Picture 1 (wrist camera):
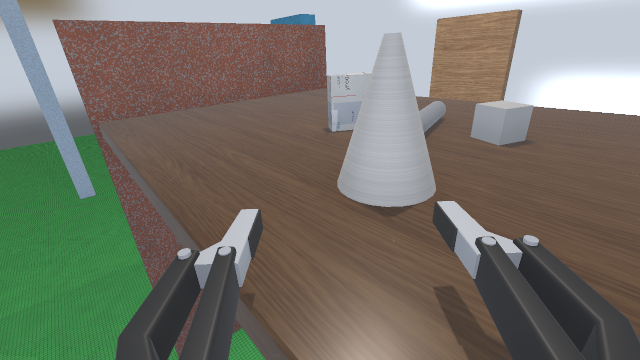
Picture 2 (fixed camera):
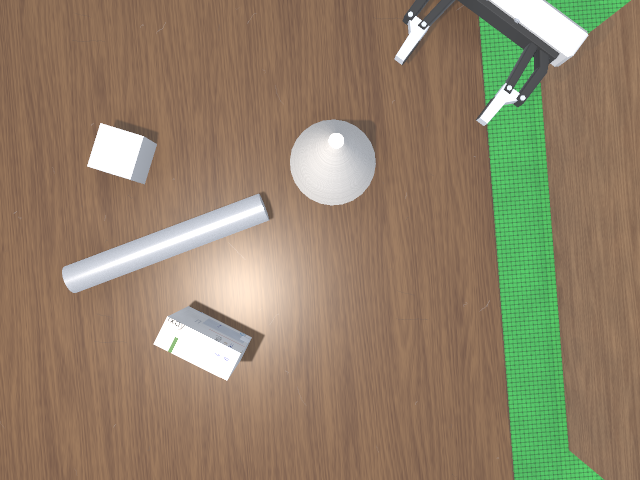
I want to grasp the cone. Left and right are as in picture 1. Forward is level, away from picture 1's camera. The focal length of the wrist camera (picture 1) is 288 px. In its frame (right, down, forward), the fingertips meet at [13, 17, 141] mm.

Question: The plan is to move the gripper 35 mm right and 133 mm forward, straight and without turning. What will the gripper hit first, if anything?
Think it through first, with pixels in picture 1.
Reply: Path of the gripper's tip: [347, 215] to [372, 137]
Height above the table: 34 mm to 34 mm
After 85 mm, a finger hits the cone at [422, 161].
Answer: The cone

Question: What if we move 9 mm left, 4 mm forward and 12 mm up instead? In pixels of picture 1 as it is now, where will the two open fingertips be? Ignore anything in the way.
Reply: [242, 194] and [414, 187]
